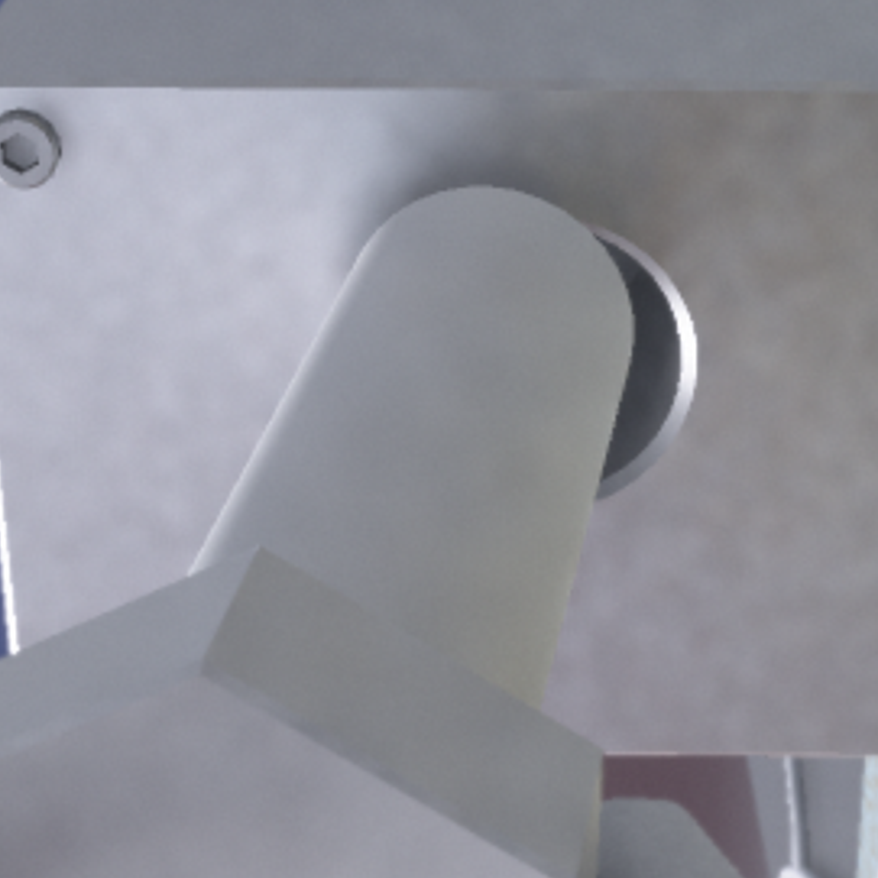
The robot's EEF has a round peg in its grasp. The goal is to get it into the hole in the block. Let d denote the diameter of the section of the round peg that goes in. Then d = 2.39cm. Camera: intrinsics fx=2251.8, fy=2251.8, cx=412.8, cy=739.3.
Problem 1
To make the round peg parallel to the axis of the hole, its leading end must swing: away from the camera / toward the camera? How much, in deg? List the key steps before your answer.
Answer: Leading end at x=487, y=327
50 mm back along its center line: x=361, y=648
If it were straight, that would be at x=495, y=618
The difference has a component of 28.6 px away from the camera
At about 13.89 px/mm, that's 28.6 / 13.89 = 2.1 mm
Its tail end leans asin(2.1 / 50) = 2° that way, so its leading end points toward the camera
Answer: Away, 2°

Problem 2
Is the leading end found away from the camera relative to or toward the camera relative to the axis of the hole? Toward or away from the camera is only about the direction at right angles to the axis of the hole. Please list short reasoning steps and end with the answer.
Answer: Leading end at x=487, y=327, hole at x=538, y=370
Gap along the axis ≈ 6.7 mm
Pushed straight in, it lands at x=486, y=298
Its miss has a component of 74.9 px toward the camera
Scale that way ≈ 11.13 px/mm
Offset = 74.9 / 11.13 = 6.7 mm
Answer: Toward

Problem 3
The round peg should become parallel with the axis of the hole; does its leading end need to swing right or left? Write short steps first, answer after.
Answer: Leading end at x=487, y=327
50 mm back along its center line: x=361, y=648
If it were straight, that would be at x=495, y=618
The difference has a component of 135.8 px left
At about 15.79 px/mm, that's 135.8 / 15.79 = 8.6 mm
Its tail end leans asin(8.6 / 50) = 10° that way, so its leading end points right
Answer: Left
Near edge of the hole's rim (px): x=532, y=230
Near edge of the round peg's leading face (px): x=478, y=186
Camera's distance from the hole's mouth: 19.6 cm
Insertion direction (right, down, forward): [0.02, -0.52, 0.85]
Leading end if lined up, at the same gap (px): x=540, y=401
